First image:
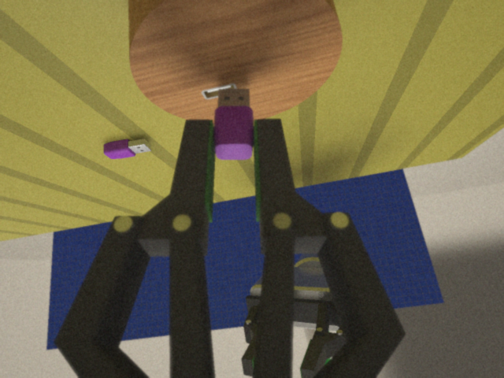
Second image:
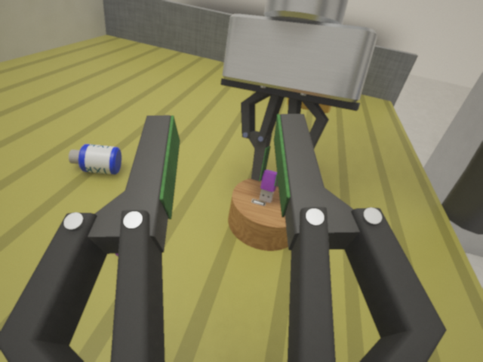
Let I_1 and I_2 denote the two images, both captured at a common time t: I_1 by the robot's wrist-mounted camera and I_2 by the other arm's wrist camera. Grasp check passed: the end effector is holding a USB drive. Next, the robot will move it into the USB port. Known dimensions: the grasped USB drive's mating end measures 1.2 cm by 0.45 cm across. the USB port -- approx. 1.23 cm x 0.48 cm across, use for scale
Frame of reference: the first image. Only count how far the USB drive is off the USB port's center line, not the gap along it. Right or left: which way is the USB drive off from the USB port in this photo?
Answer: It's off to the right.
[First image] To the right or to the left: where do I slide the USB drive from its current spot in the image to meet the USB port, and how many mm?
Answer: To the left, 6 mm
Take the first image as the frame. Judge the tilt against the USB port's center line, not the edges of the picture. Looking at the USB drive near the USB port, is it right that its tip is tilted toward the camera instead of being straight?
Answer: No
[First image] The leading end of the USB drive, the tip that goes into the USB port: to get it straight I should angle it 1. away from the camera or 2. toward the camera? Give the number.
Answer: 2
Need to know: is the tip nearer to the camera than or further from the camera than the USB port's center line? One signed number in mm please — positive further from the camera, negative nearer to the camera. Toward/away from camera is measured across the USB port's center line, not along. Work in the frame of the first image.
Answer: -3
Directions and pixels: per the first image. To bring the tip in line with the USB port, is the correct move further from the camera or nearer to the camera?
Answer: Further
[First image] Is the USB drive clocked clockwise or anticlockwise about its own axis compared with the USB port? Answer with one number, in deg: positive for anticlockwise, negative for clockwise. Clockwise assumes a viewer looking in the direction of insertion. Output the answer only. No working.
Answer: -12
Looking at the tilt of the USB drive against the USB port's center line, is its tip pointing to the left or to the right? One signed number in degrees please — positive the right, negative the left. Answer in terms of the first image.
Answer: 6
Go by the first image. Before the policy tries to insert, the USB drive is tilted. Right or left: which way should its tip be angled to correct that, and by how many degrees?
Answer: Left, 6 degrees
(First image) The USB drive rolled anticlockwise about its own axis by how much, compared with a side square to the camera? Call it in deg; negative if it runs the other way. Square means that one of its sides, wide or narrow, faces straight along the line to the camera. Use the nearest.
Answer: 2
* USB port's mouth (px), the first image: (219, 91)
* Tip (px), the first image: (234, 92)
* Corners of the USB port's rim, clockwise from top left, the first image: (203, 91), (233, 84), (235, 91), (207, 98)
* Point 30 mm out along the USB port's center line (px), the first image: (228, 160)
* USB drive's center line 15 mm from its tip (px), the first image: (234, 120)
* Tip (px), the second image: (265, 200)
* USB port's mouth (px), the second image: (258, 202)
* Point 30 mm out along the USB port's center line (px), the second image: (264, 177)
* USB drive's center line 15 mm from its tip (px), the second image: (268, 186)
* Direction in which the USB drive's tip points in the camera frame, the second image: [-0.16, 0.93, 0.33]
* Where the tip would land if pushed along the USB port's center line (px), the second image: (264, 203)
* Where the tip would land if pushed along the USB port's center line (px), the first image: (233, 86)
